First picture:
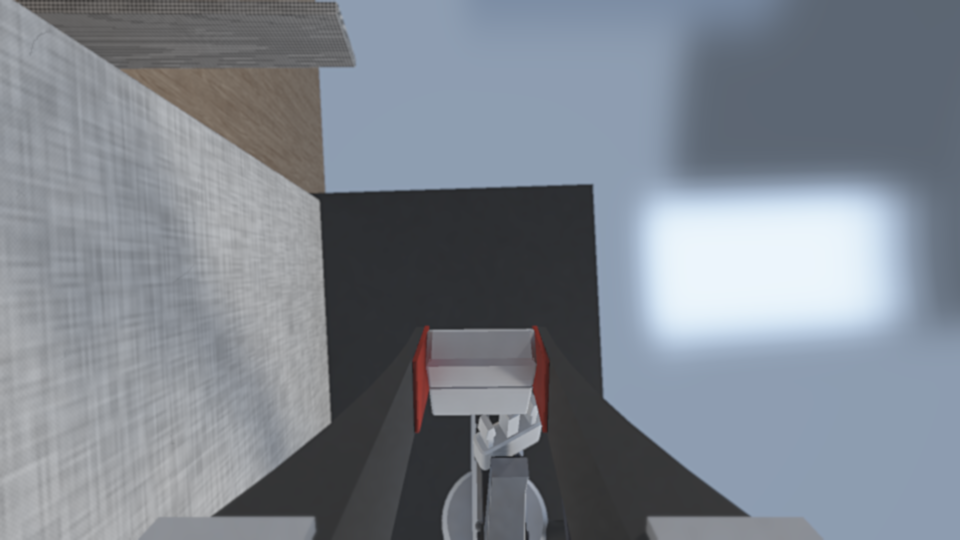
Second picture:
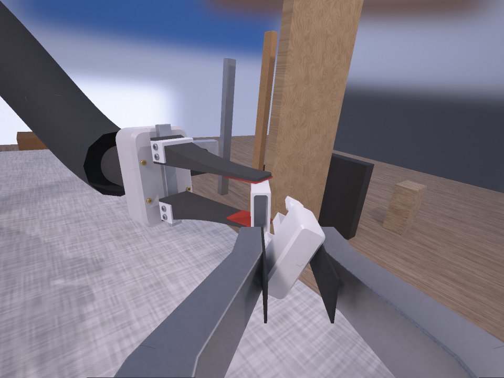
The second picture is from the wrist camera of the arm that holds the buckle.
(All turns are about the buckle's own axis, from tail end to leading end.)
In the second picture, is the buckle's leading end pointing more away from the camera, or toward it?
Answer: Away
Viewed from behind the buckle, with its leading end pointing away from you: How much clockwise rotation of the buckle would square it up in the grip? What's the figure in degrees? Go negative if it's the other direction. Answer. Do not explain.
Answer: -28
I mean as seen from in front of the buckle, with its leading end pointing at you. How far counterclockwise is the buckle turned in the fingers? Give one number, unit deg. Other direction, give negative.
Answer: 28
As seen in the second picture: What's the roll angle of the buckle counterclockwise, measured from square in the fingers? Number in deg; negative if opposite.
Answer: -28
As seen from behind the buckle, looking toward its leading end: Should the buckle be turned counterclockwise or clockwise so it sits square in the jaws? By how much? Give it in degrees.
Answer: 28° counterclockwise
